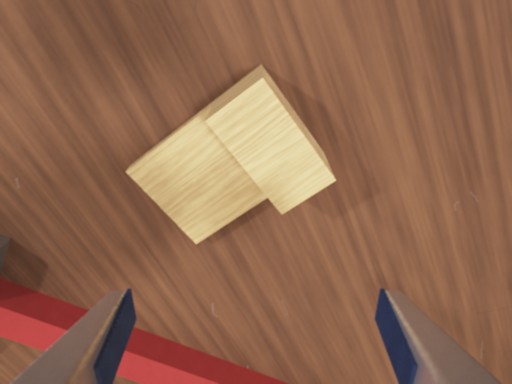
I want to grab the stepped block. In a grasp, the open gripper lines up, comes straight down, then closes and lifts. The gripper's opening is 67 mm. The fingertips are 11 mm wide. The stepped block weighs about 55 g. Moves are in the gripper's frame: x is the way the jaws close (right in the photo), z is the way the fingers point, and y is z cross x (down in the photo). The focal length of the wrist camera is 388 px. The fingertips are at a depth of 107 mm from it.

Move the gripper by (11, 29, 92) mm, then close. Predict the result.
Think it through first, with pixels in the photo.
Open fingertips: (212, 221) and (340, 221)
Their height above the table: 20 mm
Way in: clear.
Between the pads: nothing. They close 8 mm to the side of it.
Answer: The fingers miss it, and close on air.

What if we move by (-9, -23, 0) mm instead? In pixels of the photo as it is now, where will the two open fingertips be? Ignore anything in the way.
(86, 231) and (355, 231)

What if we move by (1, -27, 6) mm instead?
(128, 206) and (387, 206)
